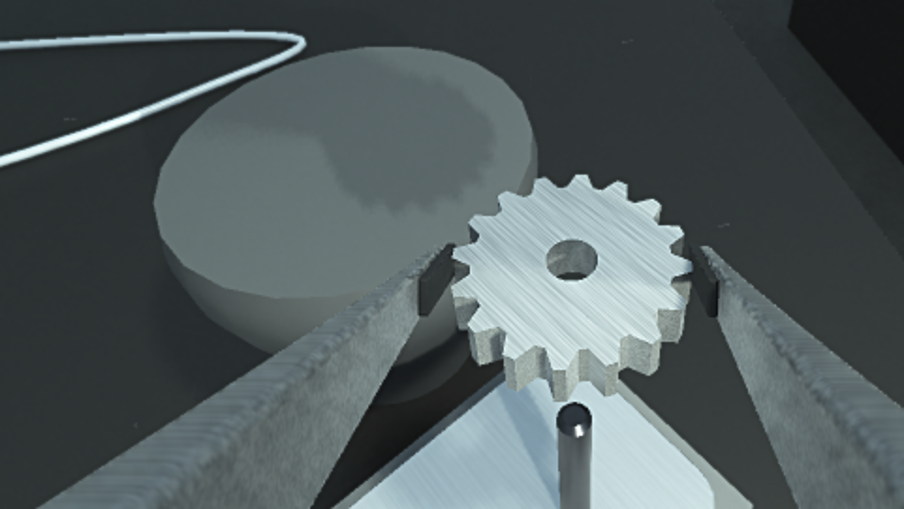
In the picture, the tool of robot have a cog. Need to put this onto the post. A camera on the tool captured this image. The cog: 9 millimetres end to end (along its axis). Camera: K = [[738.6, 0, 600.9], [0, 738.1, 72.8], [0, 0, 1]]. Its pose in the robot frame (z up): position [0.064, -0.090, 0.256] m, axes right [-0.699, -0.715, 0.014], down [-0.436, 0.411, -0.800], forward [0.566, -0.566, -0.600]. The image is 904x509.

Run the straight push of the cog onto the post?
Yes. It's lined up and straight, so slide it straight on.
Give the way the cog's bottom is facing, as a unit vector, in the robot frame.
[0.00, 0.00, -1.00]
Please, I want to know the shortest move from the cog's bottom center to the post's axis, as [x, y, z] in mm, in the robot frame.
[-0.2, 0.2, 0.0]
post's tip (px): (574, 415)
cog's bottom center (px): (572, 292)
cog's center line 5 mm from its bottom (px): (572, 274)
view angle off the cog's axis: 37°
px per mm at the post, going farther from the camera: 4.4
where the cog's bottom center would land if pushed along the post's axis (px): (574, 414)
